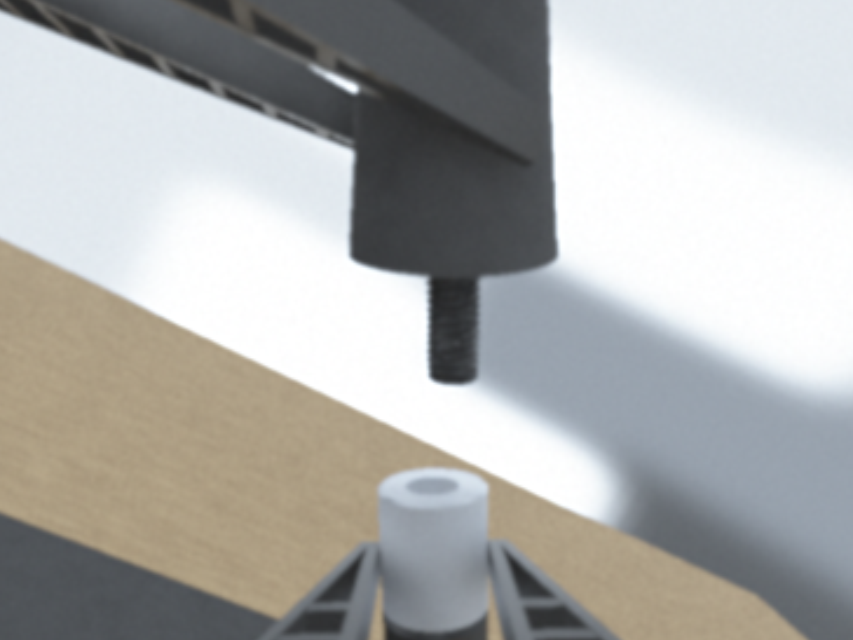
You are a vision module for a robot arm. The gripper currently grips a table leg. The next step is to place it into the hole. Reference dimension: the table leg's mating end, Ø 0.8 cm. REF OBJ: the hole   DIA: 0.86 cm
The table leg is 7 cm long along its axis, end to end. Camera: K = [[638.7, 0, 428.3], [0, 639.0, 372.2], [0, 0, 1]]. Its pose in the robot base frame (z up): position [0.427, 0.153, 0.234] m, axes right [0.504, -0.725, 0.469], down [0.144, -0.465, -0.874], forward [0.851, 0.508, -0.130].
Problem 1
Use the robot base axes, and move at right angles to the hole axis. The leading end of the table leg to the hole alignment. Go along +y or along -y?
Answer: +y
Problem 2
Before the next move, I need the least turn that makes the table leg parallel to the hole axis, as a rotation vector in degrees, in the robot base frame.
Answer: [-7, 9, -7]
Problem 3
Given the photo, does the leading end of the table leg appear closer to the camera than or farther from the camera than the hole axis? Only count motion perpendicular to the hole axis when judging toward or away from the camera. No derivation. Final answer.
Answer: Closer
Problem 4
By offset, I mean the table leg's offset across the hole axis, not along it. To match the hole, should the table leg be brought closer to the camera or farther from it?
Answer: Farther
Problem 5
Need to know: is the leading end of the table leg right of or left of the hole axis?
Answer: Right
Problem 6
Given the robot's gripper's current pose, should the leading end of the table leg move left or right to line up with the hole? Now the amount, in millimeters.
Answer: Left, 3 mm
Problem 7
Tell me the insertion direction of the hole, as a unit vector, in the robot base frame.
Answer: [0.29, -0.39, -0.87]
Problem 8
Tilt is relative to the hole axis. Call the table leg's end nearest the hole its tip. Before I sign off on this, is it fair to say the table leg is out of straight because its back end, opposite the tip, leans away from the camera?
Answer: No
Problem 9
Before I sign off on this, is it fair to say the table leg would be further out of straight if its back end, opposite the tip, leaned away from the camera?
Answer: No
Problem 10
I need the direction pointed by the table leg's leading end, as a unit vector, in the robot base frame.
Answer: [0.47, -0.24, -0.85]
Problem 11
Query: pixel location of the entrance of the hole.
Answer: (432, 485)
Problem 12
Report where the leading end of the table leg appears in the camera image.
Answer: (452, 377)
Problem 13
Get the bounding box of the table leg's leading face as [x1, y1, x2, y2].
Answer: [426, 367, 477, 387]
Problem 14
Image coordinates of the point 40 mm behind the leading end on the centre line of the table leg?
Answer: (453, 82)
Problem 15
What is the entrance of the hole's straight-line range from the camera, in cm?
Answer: 10.3 cm
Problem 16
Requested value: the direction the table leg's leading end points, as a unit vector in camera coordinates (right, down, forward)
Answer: [0.01, 0.92, 0.39]
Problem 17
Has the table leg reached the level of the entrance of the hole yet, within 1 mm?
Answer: No
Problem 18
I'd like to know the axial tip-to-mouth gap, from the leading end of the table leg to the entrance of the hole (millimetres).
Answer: 18 mm
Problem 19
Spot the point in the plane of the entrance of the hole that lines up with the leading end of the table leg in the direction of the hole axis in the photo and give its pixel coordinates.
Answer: (453, 491)
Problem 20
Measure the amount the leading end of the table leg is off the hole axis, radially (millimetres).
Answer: 4 mm
